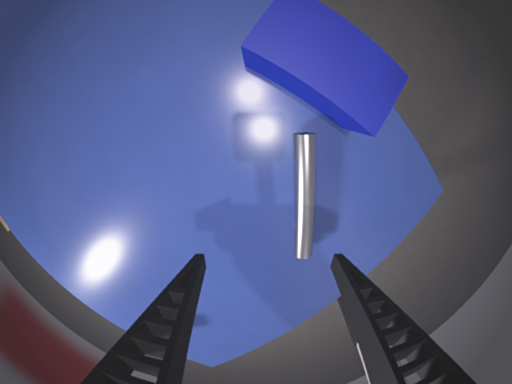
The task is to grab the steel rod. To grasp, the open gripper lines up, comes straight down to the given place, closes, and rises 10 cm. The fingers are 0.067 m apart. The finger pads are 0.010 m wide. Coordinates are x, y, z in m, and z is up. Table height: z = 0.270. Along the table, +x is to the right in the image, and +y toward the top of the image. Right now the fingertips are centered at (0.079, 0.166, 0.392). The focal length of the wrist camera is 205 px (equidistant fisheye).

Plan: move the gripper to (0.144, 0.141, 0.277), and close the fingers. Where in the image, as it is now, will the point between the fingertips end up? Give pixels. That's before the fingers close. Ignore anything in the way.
(321, 206)

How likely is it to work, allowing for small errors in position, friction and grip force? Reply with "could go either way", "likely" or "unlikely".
likely

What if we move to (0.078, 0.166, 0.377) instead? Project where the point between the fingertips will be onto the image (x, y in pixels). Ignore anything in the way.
(267, 245)

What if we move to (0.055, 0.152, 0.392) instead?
(226, 281)

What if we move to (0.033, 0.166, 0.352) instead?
(199, 222)

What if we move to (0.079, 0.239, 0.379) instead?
(272, 108)

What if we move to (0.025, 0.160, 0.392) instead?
(172, 267)

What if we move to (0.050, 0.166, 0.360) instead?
(222, 229)

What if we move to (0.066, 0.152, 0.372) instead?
(247, 257)

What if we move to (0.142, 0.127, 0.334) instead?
(333, 247)
